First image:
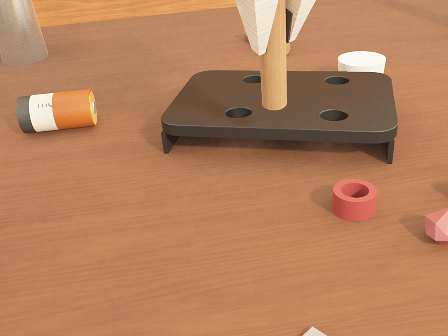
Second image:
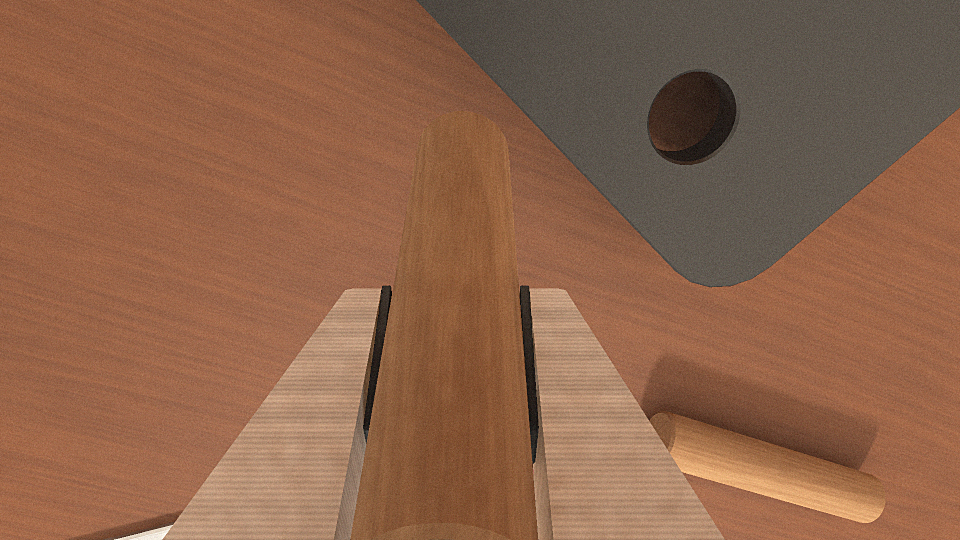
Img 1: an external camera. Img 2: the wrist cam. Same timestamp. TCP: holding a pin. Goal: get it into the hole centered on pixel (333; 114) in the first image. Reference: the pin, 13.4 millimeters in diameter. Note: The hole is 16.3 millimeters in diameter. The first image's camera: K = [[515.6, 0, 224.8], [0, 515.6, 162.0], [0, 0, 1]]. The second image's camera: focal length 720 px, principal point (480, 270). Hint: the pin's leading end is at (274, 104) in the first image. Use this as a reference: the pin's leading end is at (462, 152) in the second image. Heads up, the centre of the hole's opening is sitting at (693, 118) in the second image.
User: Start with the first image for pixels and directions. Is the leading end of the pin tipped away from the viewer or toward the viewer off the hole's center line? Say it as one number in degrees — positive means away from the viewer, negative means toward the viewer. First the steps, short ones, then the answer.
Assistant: Leading end at (274, 104)
30 mm back along its center line: (272, 55)
If it were straight, that would be at (273, 50)
The difference has a component of 3.8 px toward the viewer
At about 0.62 px/mm, that's 3.8 / 0.62 = 6.1 mm
Its rear end leans asin(6.1 / 30) = 12° that way, so its leading end points away from the viewer
Answer: +12
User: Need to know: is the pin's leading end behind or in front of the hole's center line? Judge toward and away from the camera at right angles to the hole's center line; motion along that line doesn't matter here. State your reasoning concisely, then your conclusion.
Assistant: The first image: leading end at (274, 104), hole at (333, 114)
The second image: leading end at (462, 152), hole at (693, 118)
Let g be the gap along the axis, d the offset away from the first image's camera, and s the offset to the right in the first image
s ≈ -33.5 mm
In the first image it looks 5.2 mm out along the axis: 0.91 g + 0.41 d + 0.02 s = 5.2
In the second image it looks 20.4 mm across the axis (down is positive): -0.98 d + 0.21 s = 20.4
Solving: g = 19.1 mm, d = -28.0 mm
Answer: in front
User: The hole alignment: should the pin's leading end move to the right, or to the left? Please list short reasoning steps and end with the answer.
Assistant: Leading end at (274, 104), hole at (333, 114)
Gap along the axis ≈ 19.4 mm
Pushed straight in, it lands at (275, 136)
Its miss has a component of 58.4 px to the left
Scale that way ≈ 1.75 px/mm
Offset = 58.4 / 1.75 = 33.4 mm
Answer: right
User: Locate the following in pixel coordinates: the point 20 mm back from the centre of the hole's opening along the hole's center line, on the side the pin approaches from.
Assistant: (335, 83)
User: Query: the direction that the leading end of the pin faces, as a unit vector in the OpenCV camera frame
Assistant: [0.09, 0.75, 0.66]
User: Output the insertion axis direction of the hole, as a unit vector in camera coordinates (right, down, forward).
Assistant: [0.07, 0.87, 0.49]
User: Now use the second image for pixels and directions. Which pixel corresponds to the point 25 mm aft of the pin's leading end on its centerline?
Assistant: (458, 243)
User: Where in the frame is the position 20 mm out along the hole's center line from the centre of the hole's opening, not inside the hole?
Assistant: (745, 148)
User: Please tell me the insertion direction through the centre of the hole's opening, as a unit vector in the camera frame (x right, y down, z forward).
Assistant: [-0.13, -0.42, 0.90]
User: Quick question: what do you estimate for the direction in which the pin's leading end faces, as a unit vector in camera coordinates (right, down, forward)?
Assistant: [0.00, -0.56, 0.83]
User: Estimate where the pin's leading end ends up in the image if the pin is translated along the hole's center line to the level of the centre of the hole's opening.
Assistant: (449, 120)
